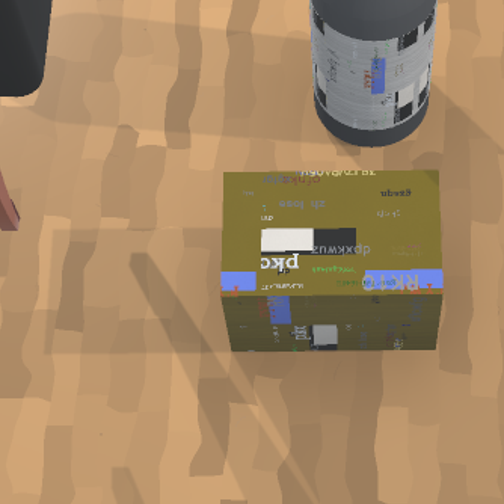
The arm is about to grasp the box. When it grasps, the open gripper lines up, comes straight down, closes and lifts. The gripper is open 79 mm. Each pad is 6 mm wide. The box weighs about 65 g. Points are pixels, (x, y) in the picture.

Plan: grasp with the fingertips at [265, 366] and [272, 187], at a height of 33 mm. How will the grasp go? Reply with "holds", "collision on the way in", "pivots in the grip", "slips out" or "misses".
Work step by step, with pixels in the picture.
Way in: clear.
The fingers overlap it by 24 mm from their tips.
Width at the pads: 53 mm
Once gripped, the pads press on it about 5° from head-on.
Weight: about 65 g
Center of mass: [332, 263], 25 mm horizontally from the middle of where it's gripped
The pads can hold that.
Answer: holds
